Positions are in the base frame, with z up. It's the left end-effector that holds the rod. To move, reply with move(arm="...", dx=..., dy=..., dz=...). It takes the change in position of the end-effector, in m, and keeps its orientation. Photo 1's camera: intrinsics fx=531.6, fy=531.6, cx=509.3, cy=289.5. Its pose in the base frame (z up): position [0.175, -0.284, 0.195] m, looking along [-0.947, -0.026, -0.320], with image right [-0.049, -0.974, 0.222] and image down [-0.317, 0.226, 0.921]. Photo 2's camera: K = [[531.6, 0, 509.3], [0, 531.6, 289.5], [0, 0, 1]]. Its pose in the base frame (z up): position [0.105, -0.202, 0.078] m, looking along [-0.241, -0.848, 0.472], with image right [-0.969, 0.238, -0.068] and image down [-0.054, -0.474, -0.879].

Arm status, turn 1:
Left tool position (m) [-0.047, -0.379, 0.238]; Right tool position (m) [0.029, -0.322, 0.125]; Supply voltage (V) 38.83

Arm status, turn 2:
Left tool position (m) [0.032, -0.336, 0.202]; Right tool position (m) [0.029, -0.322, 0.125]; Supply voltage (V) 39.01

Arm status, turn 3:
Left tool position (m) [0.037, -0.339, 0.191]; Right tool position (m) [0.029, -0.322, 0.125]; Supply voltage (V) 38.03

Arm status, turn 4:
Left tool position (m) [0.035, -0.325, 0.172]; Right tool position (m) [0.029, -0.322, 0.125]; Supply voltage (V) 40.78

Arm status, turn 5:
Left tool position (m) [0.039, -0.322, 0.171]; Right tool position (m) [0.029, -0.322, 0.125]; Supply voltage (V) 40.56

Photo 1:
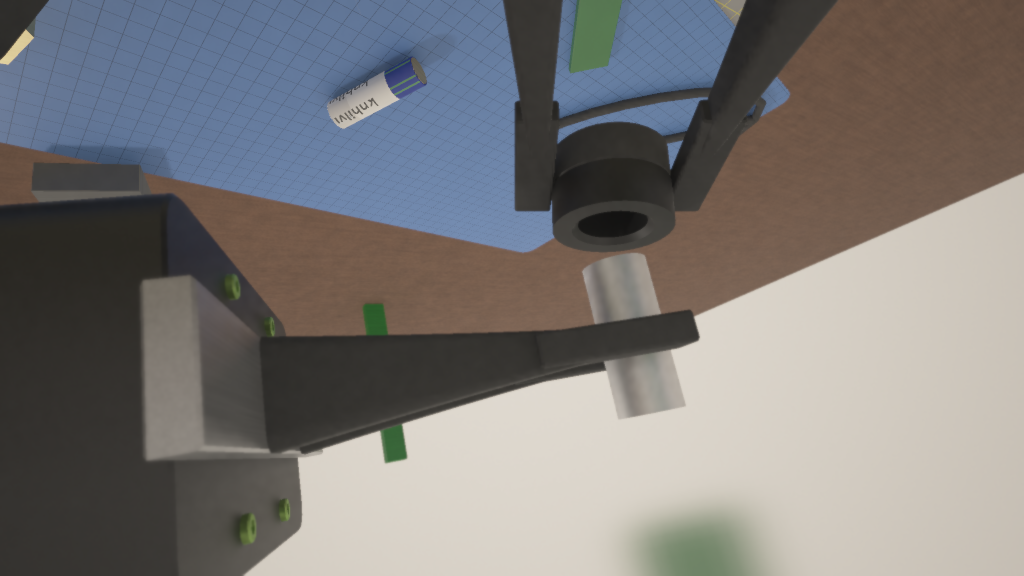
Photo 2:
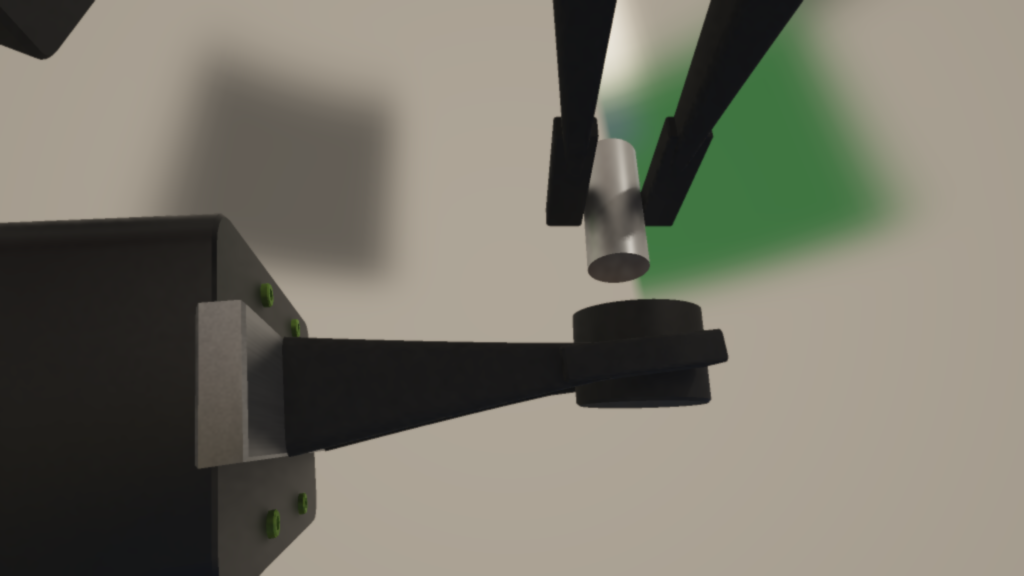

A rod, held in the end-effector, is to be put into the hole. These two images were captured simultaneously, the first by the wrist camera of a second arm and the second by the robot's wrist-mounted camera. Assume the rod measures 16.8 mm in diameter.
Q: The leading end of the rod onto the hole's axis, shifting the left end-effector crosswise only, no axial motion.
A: move(arm="left", dx=-0.005, dy=-0.001, dz=0.000)
